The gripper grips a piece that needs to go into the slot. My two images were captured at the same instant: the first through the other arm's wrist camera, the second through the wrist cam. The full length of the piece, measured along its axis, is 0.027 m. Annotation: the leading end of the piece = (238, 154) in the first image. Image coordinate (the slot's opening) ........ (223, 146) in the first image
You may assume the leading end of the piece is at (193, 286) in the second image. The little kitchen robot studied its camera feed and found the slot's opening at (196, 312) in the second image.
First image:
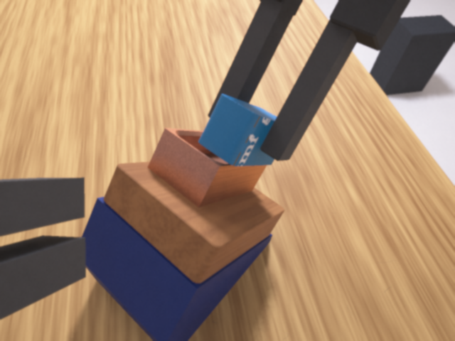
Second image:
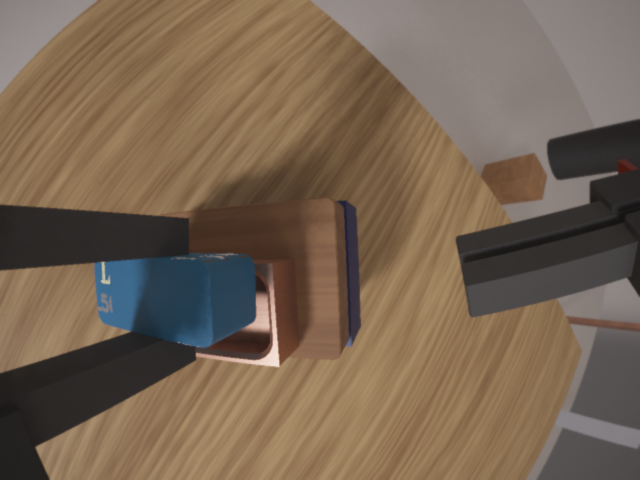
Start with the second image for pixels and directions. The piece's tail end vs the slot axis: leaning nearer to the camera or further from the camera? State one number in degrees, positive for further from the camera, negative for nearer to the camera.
2
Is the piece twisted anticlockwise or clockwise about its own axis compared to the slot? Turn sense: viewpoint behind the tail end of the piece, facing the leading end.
clockwise
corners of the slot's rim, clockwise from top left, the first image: (173, 131), (227, 134), (263, 158), (217, 162)
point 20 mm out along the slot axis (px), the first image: (239, 115)
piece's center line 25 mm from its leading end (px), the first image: (259, 115)
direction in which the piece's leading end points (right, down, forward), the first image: [-0.45, 0.85, 0.27]
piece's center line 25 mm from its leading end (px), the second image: (146, 296)
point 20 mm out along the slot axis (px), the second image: (163, 323)
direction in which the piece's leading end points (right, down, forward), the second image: [0.27, -0.01, 0.96]
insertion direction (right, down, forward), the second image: [0.24, 0.00, 0.97]
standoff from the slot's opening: 1 mm
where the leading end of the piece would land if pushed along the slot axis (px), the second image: (194, 285)
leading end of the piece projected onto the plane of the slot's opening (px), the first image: (237, 155)
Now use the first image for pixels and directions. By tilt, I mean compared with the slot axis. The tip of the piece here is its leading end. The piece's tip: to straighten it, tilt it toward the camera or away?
Away, by 2°.
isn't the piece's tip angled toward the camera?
yes
